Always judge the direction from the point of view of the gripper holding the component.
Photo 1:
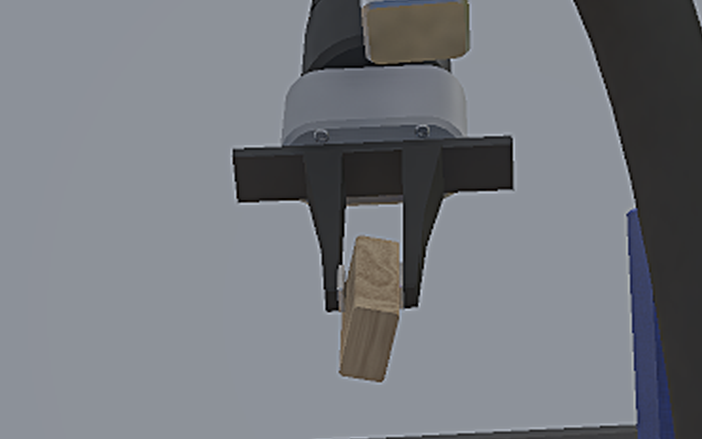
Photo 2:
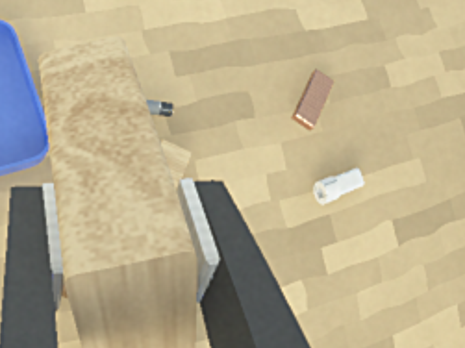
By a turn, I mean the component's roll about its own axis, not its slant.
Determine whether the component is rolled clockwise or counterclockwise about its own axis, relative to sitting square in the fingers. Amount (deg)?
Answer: 15° counterclockwise
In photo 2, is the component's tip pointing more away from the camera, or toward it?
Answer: Away
